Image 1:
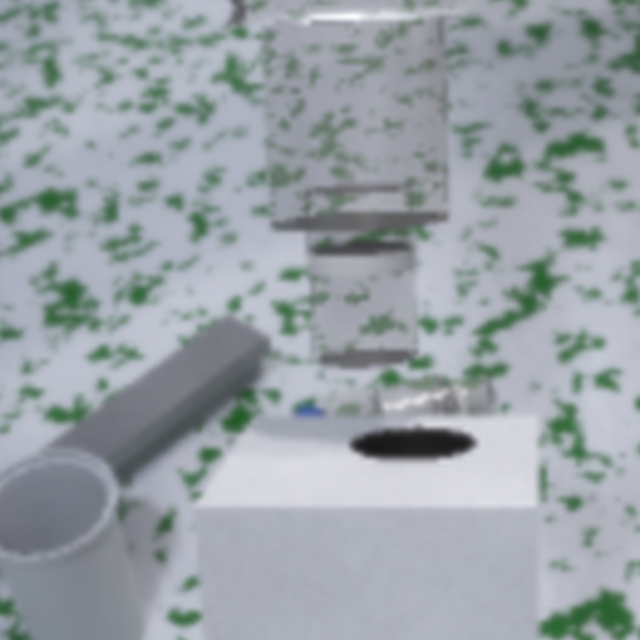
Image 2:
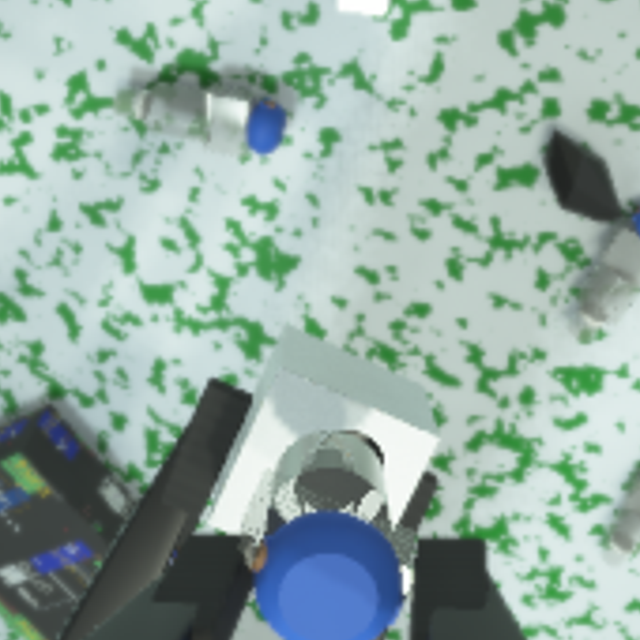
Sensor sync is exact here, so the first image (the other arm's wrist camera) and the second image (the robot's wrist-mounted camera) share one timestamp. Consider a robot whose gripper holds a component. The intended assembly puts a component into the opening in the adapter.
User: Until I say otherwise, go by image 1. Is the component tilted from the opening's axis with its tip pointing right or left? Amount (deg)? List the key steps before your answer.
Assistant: Tip at [366, 358]
30 mm back along its center line: [353, 38]
If it were straight, that would be at [359, 38]
The difference has a component of 6.8 px left
At about 10.96 px/mm, that's 6.8 / 10.96 = 0.6 mm
Its back end leans asin(0.6 / 30) = 1° that way, so its tip points right
Final answer: Right, 1°
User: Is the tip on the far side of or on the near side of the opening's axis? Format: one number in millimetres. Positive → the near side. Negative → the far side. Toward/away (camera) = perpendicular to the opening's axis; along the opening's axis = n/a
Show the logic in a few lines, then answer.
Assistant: Image 1: tip at [366, 358], opening at [413, 443]
Image 2: tip at [328, 460], opening at [348, 465]
Let g be the gap along the axis, d the offset away from image 1's camera, and s the offset to the right in image 1
s ≈ -4.2 mm
In image 1 it looks 8.2 mm out along the axis: 0.96 g + 0.26 d = 8.2
In image 2 it looks -1.0 mm out along the axis: 0.31 g - 0.87 d + 0.38 s = -1.0
Solving: g = 8.0 mm, d = 2.2 mm
Final answer: -2.2
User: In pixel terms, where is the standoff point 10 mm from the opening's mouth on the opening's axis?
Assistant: [410, 339]
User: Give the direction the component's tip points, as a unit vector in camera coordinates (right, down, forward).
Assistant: [0.02, 0.95, 0.30]
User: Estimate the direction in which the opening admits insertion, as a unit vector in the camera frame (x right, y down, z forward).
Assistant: [0.00, 0.95, 0.32]
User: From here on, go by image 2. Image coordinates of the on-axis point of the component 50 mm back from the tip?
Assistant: [328, 578]
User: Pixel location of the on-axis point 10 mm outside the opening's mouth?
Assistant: [349, 484]
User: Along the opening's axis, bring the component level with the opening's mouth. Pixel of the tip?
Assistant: [328, 445]
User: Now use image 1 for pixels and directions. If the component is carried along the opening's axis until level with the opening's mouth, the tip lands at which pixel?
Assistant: [368, 438]
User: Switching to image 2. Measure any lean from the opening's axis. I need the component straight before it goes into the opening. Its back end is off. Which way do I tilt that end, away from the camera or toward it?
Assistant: Away from the camera.
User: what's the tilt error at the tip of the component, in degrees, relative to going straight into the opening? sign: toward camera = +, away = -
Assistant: -2°
